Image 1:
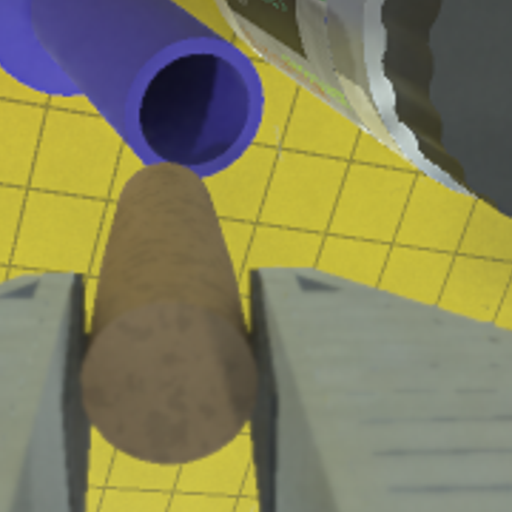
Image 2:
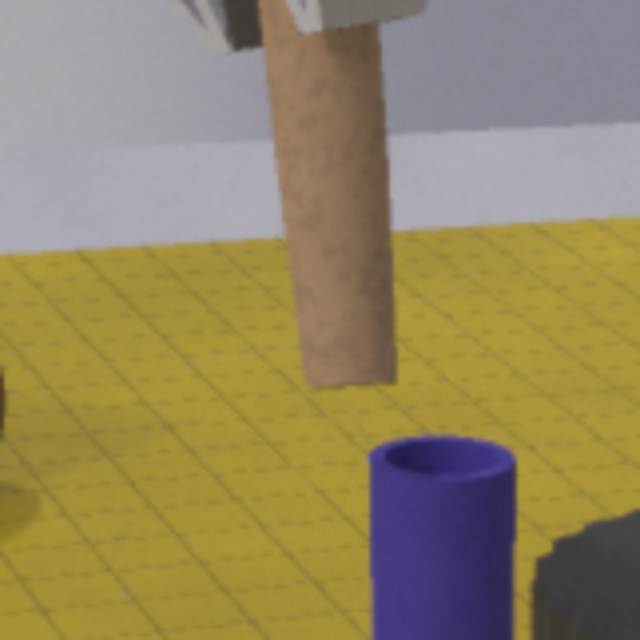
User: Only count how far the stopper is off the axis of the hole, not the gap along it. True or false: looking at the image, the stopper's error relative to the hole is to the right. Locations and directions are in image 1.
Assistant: False
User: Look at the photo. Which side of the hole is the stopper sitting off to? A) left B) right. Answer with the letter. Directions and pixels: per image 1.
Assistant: A
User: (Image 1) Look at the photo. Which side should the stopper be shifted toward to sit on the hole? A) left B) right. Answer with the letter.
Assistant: B
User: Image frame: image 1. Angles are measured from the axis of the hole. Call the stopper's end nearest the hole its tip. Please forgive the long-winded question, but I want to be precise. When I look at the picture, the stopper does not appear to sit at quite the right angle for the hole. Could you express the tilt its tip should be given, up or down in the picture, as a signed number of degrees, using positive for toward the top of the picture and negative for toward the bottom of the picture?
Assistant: +6.3°
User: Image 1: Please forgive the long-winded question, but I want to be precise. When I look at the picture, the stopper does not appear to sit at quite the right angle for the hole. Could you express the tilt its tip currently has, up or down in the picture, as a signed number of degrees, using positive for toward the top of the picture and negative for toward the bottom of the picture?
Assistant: -6.3°
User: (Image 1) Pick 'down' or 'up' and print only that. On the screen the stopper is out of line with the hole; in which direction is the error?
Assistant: down
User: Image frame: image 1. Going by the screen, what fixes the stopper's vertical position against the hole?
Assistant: Bring it higher
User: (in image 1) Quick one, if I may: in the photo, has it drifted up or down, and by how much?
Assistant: Down, 7.7 mm
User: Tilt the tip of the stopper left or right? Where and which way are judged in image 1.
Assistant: Left
